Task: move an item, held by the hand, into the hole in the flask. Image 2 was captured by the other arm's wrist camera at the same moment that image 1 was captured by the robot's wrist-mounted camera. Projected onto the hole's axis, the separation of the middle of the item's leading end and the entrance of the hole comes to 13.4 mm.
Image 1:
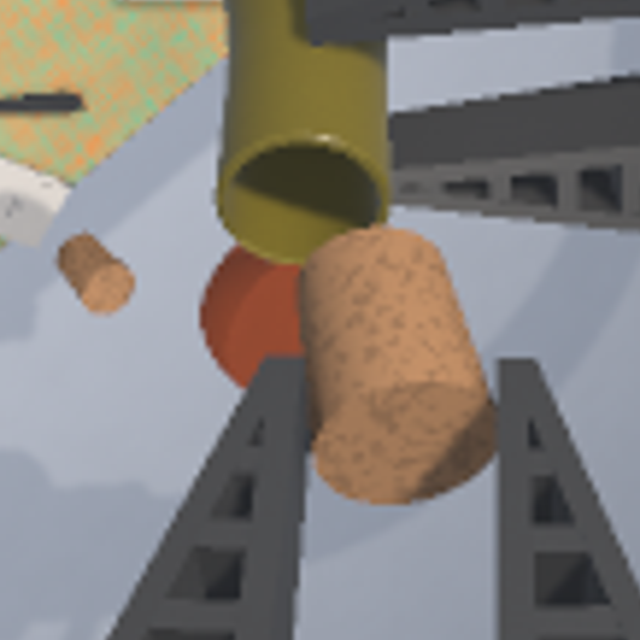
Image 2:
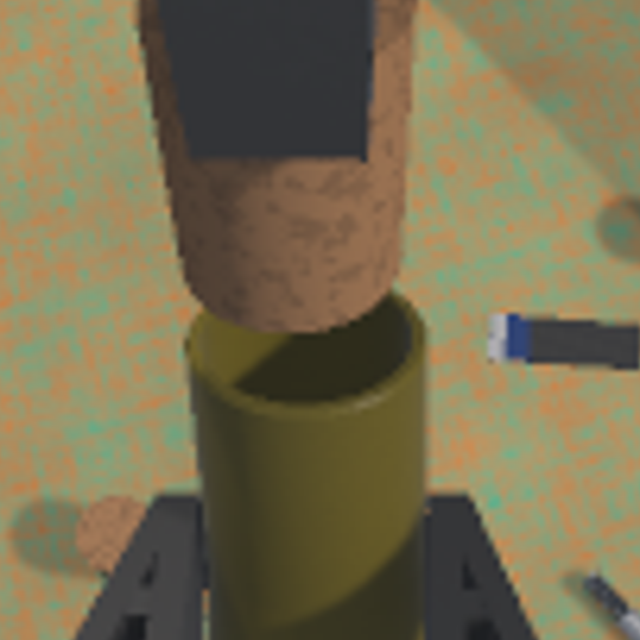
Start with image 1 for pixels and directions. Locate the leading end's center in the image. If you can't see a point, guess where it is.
[371, 284]

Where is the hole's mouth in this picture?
[303, 204]

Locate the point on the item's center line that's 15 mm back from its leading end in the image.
[394, 386]

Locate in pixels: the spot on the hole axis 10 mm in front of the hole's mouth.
[301, 265]

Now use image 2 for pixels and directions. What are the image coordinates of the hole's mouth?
[306, 335]

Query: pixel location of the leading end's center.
[291, 256]

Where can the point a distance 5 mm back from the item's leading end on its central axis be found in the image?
[287, 205]

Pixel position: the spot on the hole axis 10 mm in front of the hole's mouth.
[301, 237]

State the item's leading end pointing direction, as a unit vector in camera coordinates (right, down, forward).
[0.00, 0.78, 0.62]

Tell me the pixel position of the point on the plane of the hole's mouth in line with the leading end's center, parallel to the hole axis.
[298, 393]

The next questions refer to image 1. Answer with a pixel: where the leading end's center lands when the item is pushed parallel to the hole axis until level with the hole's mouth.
[369, 201]

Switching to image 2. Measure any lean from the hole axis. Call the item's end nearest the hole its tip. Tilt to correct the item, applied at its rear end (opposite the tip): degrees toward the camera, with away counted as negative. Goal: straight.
-7°

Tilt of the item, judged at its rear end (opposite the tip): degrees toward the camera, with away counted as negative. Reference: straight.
7°

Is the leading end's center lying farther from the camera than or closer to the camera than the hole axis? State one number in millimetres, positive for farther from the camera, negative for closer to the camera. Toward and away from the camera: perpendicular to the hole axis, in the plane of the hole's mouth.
-7.5

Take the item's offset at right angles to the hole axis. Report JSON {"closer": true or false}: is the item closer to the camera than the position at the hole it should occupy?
{"closer": true}

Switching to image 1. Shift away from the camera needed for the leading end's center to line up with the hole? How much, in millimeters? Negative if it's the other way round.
0.5

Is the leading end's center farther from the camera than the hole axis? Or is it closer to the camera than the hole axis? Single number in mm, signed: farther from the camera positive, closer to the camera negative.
-0.5
